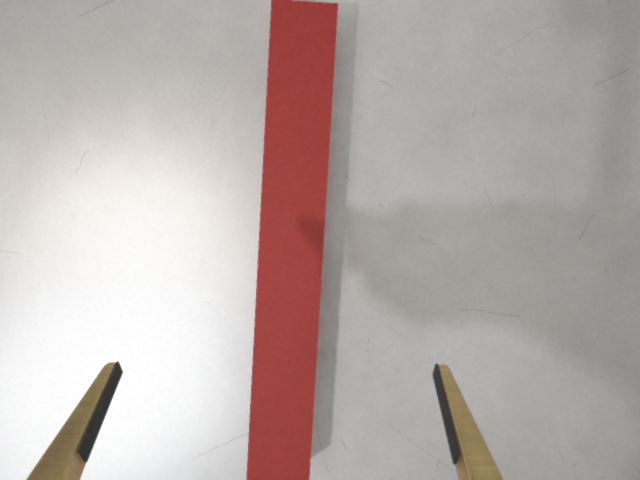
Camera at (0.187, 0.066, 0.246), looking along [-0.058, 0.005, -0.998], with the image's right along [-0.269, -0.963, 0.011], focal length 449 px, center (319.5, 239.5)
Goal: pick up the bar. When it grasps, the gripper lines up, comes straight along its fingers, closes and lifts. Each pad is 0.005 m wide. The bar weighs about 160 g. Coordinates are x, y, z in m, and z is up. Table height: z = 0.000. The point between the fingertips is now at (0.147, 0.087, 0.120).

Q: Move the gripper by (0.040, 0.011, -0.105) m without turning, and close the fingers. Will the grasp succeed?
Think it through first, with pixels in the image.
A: Open fingertips: (165, 228) and (339, 230)
Their height above the table: 0.015 m
Way in: clear.
The fingers overlap it by 0.012 m from their tips.
Width at the pads: 0.032 m
Once gripped, the pads press on it head-on.
Weight: about 160 g
Center of mass: (292, 247)
The pads can hold that.
Answer: Yes.

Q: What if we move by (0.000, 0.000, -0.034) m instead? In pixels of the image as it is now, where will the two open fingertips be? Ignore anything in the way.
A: (161, 334) and (409, 336)

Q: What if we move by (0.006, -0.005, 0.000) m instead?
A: (132, 341) and (445, 344)

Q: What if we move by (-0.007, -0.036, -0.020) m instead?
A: (258, 336) and (527, 338)
